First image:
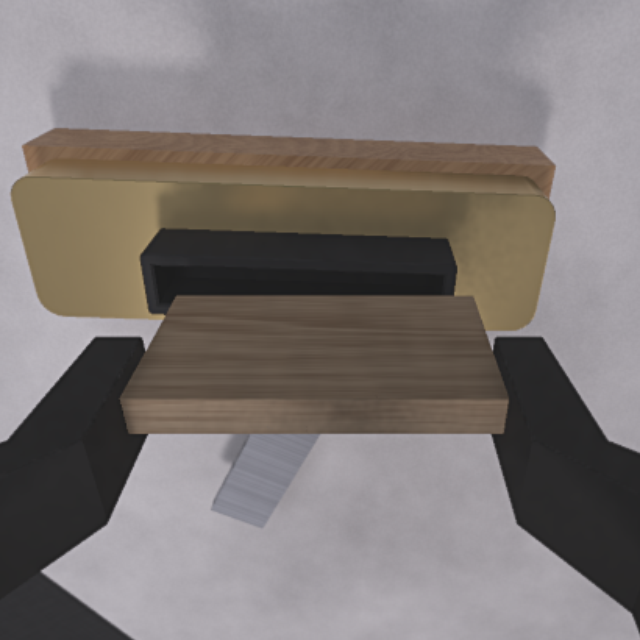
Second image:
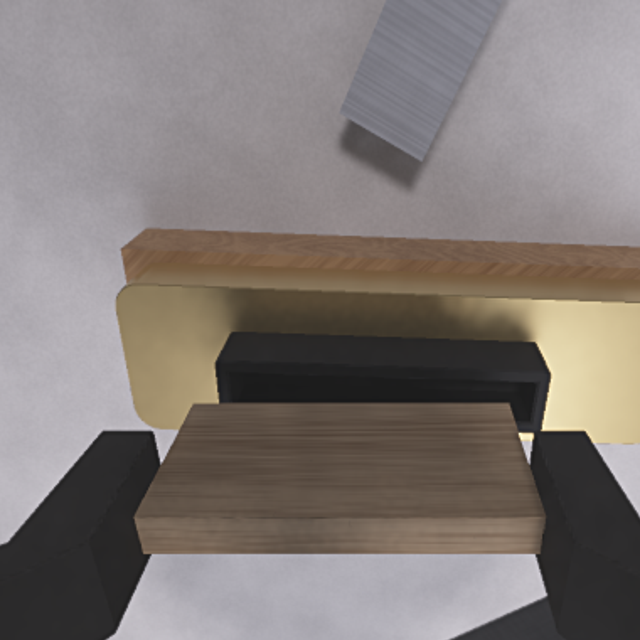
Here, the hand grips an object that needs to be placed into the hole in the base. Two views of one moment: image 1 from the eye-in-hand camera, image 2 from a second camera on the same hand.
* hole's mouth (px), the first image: [299, 290]
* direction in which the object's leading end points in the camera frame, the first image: [0.00, -0.57, 0.82]
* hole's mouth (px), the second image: [382, 398]
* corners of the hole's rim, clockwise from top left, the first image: [152, 266], [444, 276], [439, 313], [158, 304]
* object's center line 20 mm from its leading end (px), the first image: [320, 359]
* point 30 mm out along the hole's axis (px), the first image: [287, 359]
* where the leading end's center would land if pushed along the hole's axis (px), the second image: [353, 397]
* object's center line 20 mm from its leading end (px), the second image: [346, 472]
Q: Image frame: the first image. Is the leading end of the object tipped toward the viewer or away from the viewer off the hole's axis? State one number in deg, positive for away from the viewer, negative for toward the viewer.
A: 0
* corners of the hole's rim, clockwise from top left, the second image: [228, 373], [537, 383], [530, 423], [232, 413]
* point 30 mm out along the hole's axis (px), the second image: [382, 475]
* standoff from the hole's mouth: 9.4 mm
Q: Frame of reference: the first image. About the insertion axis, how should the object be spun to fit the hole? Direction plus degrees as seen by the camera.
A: CW 2°
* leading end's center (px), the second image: [351, 418]
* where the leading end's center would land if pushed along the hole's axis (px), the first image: [327, 291]
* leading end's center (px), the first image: [325, 310]
